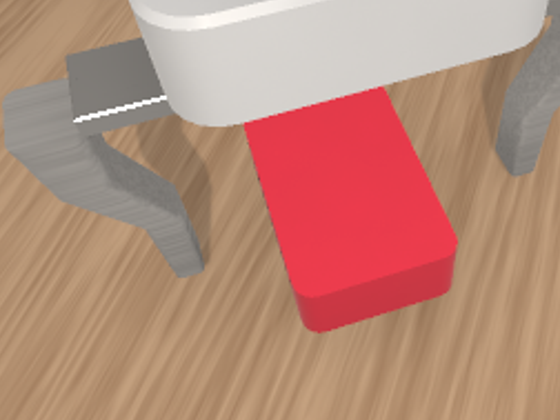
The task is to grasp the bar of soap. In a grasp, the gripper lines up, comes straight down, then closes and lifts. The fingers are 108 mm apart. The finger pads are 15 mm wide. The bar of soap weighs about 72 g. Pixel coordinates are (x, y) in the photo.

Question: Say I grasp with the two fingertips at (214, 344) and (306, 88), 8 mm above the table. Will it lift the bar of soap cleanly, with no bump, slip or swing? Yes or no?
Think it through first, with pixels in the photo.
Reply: Way in: clear.
The fingers overlap it by 15 mm from their tips.
They meet a corner or a slope.
That's too steep for friction to hold.
Answer: No
